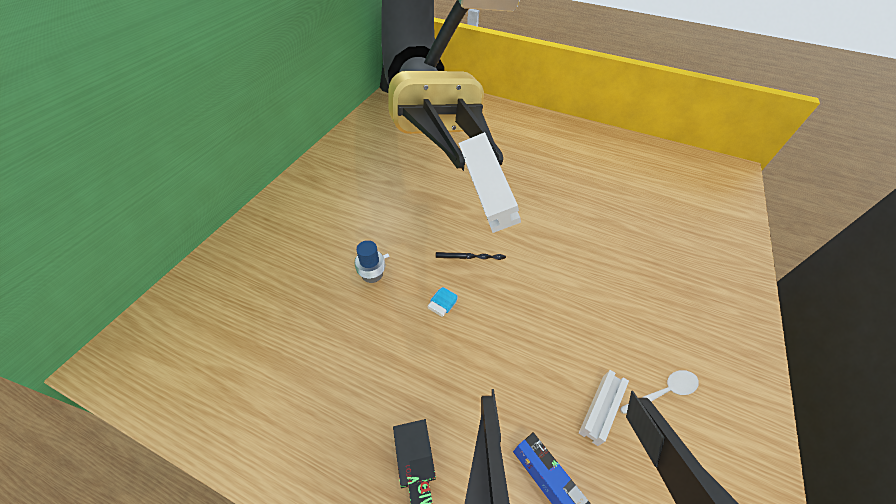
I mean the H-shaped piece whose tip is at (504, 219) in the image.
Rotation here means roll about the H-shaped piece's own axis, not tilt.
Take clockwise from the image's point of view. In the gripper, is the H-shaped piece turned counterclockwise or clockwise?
Counterclockwise

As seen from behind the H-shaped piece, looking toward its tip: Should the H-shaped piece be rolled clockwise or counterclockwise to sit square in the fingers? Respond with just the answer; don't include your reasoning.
Counterclockwise

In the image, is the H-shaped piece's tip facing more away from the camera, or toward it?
Toward

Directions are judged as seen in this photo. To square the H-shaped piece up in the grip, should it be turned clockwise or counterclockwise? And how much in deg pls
26° clockwise

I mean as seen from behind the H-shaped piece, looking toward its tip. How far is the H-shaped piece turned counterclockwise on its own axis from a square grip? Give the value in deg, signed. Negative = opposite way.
-26
